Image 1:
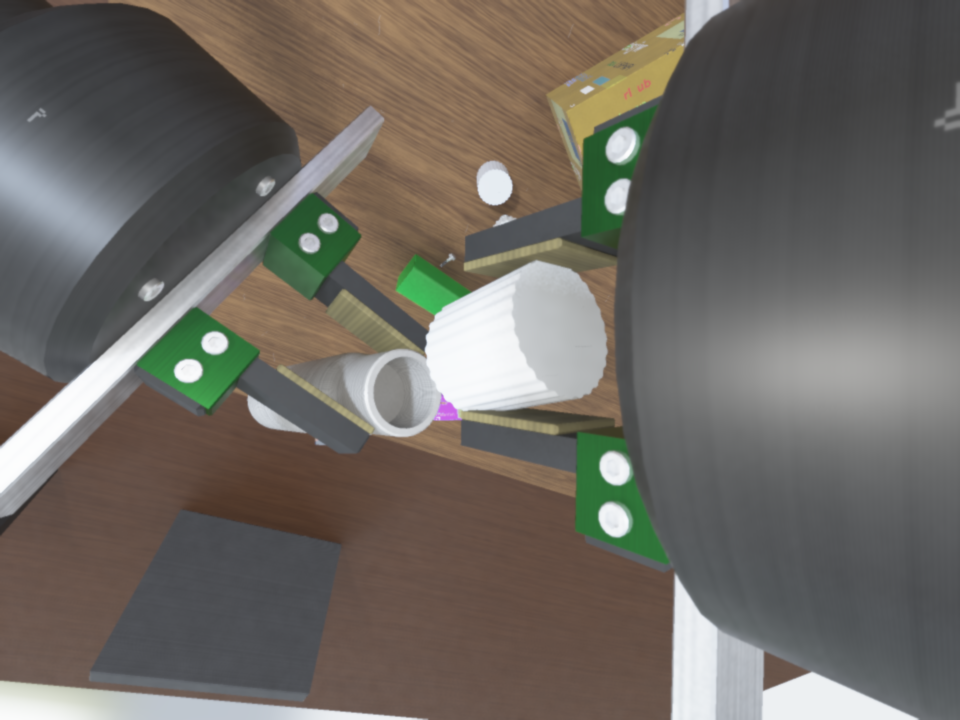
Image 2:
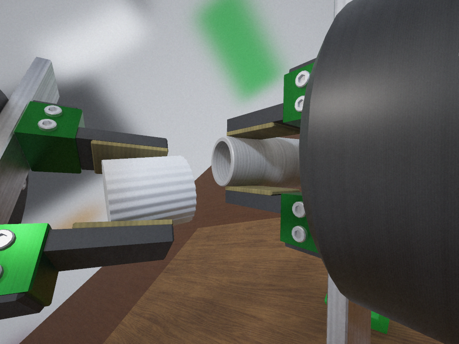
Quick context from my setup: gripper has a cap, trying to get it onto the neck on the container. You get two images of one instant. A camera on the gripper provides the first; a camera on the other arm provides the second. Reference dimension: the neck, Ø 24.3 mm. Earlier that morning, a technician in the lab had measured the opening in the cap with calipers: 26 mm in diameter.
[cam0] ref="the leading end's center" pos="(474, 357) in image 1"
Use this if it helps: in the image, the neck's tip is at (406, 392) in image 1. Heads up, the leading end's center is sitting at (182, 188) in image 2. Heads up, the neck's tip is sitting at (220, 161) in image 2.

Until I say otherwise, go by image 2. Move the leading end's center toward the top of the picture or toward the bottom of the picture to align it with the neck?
up
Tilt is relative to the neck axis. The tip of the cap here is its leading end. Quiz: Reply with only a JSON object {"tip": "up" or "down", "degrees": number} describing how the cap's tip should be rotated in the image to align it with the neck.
{"tip": "down", "degrees": 6}
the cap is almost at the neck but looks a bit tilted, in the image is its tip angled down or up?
its tip is angled up.
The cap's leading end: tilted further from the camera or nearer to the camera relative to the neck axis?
further
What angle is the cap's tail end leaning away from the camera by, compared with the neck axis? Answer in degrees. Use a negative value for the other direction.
-4
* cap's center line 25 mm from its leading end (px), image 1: (546, 333)
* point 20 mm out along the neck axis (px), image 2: (180, 160)
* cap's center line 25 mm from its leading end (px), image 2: (121, 197)
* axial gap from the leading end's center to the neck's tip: 18 mm
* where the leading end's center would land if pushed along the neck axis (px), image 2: (218, 187)
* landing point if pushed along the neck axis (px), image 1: (435, 362)
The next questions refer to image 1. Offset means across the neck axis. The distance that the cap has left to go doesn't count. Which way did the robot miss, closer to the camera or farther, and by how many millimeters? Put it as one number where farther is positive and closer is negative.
+10 mm
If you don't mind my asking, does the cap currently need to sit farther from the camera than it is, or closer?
closer
